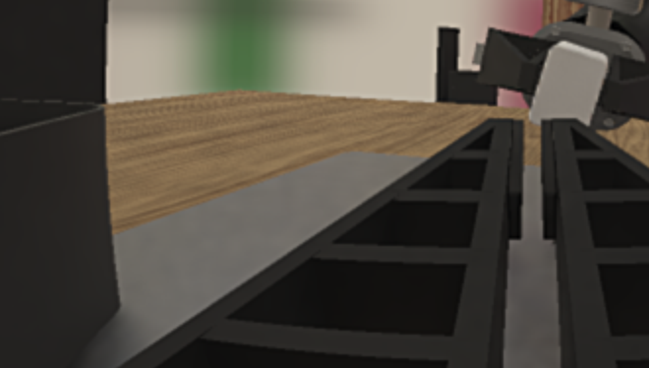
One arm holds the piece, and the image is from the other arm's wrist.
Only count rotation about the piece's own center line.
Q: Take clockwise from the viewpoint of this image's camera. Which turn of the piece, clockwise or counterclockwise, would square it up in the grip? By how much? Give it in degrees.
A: 6 degrees counterclockwise
